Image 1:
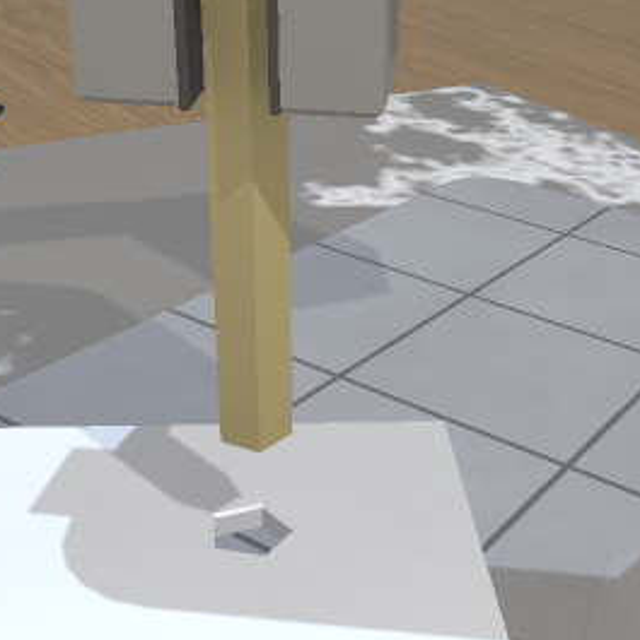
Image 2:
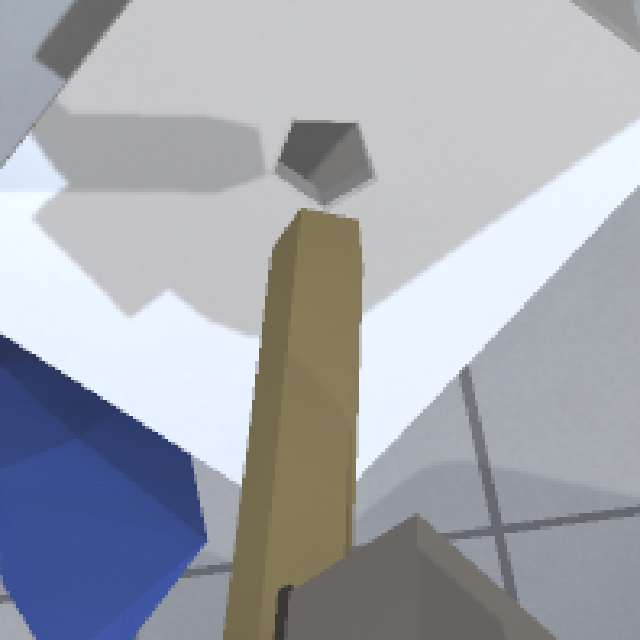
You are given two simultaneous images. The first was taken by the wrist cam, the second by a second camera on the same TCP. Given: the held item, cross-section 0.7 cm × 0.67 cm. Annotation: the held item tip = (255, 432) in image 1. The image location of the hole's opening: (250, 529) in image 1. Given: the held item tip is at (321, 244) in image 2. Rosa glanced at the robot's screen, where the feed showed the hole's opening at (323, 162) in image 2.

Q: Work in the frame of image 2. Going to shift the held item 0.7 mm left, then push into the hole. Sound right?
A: No. Swing the held item's rear end 5° toward the camera, pivoting on its leading end. Roll it 12° counterclockwise, as seen from its rear end. Then make that move, and push it straight in.
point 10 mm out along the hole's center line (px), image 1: (252, 444)
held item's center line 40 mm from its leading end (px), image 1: (244, 44)
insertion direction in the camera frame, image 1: [-0.09, 0.94, 0.33]
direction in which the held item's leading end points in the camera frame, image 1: [-0.05, 0.91, 0.41]
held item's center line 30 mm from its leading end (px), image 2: (295, 570)
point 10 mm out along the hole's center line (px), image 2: (314, 227)
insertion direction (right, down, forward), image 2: [0.02, -0.35, 0.94]
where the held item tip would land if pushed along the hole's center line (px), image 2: (331, 165)
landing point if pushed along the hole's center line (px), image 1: (252, 533)
